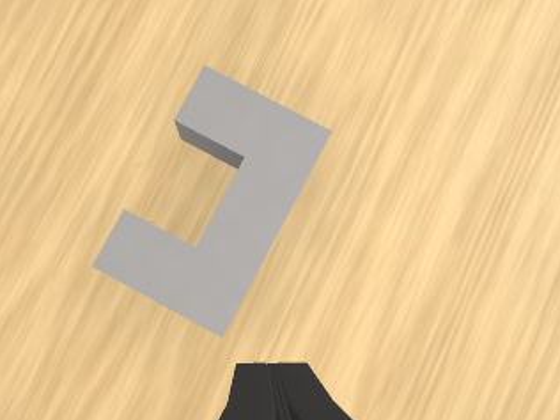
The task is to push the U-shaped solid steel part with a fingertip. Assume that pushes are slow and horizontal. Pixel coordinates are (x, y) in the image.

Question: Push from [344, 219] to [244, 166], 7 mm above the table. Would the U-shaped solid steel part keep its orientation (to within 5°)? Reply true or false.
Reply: false
